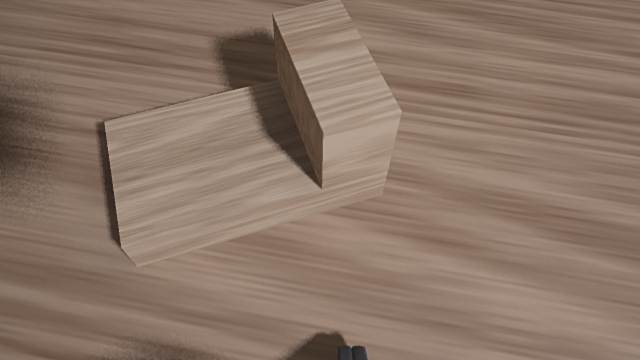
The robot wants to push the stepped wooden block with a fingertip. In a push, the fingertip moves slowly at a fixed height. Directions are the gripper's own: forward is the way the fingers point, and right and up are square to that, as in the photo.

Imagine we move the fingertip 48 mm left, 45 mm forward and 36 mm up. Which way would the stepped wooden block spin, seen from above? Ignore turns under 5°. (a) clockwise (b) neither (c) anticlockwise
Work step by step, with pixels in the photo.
The push goes from (351, 354) to (213, 186).
In the photo, it goes mostly up.
The center of mass is at (272, 137). Projected to the push's height, it's at (274, 152).
The push's line passes left of the center of mass.
Pushing up, left of the center of mass, turns it clockwise.
Answer: a

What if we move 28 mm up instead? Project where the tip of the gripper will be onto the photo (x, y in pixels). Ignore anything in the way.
(353, 272)

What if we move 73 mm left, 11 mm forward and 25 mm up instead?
(107, 260)

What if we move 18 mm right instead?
(411, 354)

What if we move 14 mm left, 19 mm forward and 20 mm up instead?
(304, 263)
